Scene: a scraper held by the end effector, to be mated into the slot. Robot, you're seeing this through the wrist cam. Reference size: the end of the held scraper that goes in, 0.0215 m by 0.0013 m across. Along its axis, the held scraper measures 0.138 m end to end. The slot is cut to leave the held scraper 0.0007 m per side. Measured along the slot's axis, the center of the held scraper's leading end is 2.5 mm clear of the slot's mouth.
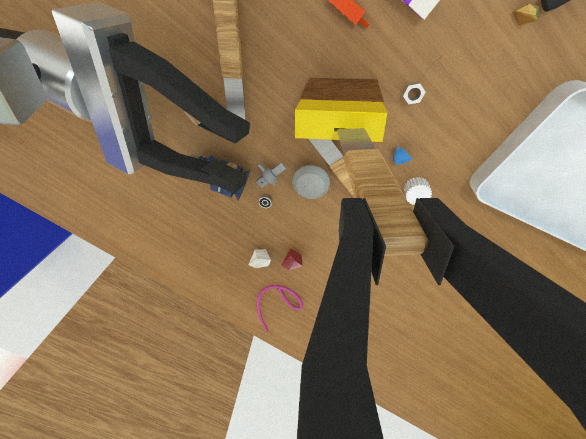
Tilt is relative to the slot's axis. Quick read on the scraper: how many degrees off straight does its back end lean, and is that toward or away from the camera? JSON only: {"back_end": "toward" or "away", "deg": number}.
{"back_end": "away", "deg": 5}
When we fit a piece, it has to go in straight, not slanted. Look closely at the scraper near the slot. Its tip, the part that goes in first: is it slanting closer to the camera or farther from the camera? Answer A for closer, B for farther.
A
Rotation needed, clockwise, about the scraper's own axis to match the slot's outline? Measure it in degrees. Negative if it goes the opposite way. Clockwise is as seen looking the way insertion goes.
3
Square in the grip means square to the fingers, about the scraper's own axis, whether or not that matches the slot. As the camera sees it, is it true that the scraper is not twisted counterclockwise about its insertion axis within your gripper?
No
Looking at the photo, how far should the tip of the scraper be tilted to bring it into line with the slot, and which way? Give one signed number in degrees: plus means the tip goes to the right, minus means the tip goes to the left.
8°
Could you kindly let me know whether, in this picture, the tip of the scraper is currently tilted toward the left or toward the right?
The tip is tilted toward the left.
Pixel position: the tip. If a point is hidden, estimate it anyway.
(350, 129)
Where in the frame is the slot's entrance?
(348, 130)
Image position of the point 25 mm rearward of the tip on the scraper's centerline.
(355, 141)
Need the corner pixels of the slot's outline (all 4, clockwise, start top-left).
(334, 128), (363, 129), (362, 132), (333, 131)
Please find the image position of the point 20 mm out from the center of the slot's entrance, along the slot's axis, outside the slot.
(348, 138)
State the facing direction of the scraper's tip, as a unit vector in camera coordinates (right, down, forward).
[0.00, -0.60, 0.80]
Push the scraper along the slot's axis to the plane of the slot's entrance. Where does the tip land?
(350, 128)
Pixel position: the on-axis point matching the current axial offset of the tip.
(348, 131)
